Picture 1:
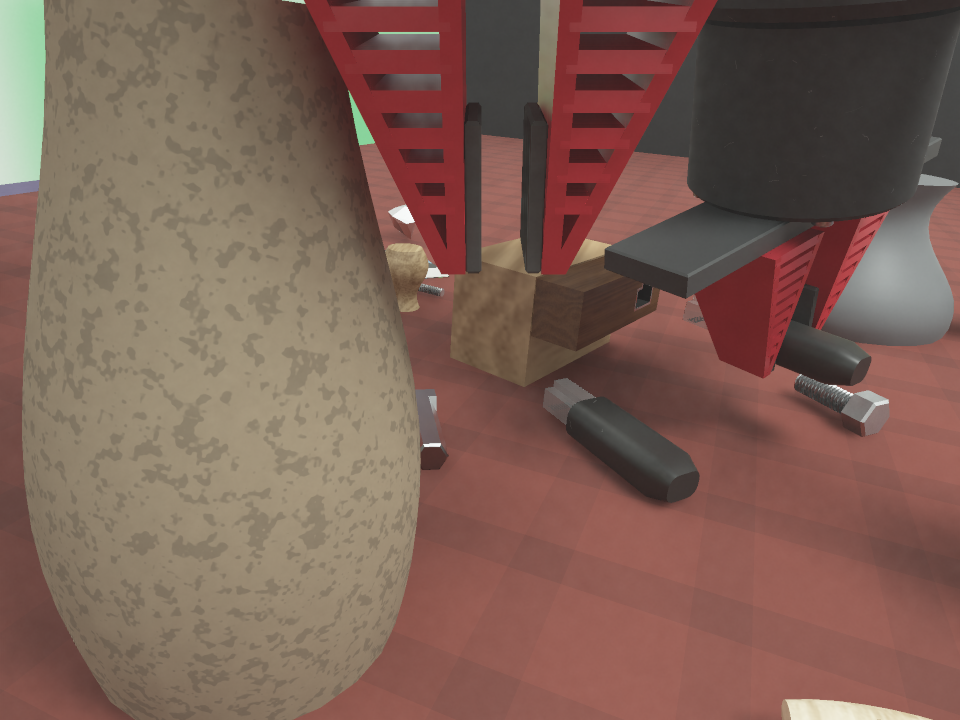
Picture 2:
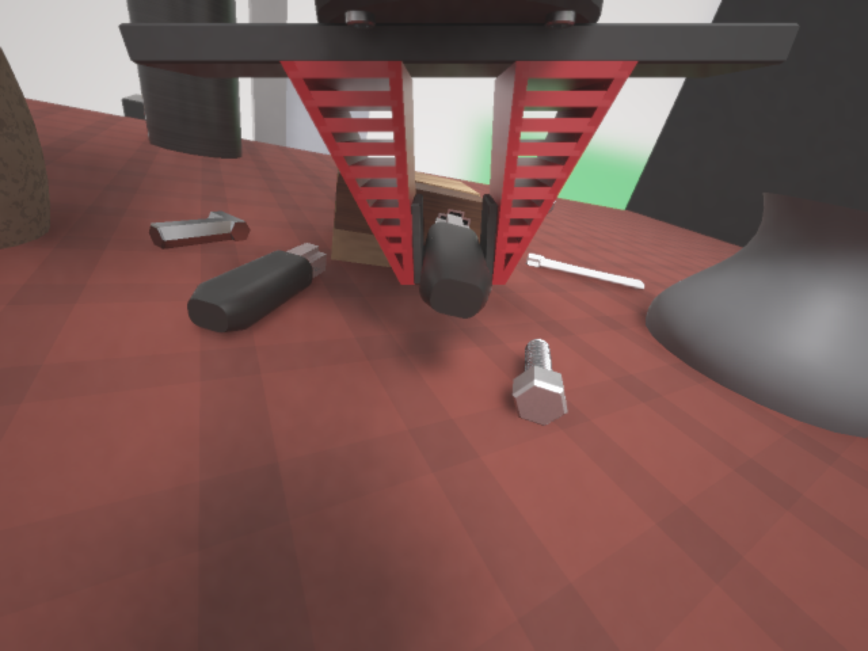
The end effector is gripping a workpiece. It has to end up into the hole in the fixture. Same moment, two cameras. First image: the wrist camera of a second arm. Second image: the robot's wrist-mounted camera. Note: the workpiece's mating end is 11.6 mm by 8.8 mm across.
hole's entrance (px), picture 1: (644, 296)
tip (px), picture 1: (694, 308)
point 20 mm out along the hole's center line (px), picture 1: (696, 310)
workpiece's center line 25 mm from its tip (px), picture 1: (761, 333)
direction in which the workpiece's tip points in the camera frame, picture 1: [-0.62, -0.37, 0.69]
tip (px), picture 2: (450, 231)
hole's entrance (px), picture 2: (452, 226)
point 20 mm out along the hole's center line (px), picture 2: (466, 241)
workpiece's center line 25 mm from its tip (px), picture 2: (452, 253)
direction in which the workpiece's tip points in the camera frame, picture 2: [0.00, -0.50, 0.86]
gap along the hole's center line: 22 mm
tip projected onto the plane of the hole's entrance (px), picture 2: (437, 215)
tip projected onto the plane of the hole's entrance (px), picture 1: (636, 292)

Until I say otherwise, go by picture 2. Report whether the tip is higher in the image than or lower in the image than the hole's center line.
higher

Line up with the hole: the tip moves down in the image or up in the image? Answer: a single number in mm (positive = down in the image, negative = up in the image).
+5

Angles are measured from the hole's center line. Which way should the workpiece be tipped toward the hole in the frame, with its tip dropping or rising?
rising

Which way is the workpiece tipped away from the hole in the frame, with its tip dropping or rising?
dropping

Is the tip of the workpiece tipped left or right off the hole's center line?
right
